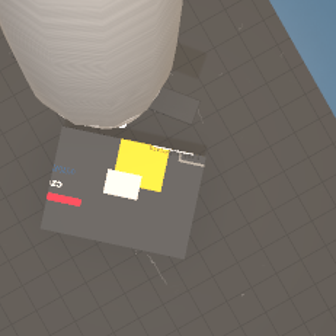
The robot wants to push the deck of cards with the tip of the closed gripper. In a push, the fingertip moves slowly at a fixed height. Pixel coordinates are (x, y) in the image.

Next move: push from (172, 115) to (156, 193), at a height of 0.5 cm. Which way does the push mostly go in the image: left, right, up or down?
down

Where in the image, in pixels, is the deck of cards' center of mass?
(123, 191)

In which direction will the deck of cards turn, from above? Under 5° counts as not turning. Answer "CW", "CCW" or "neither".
CW
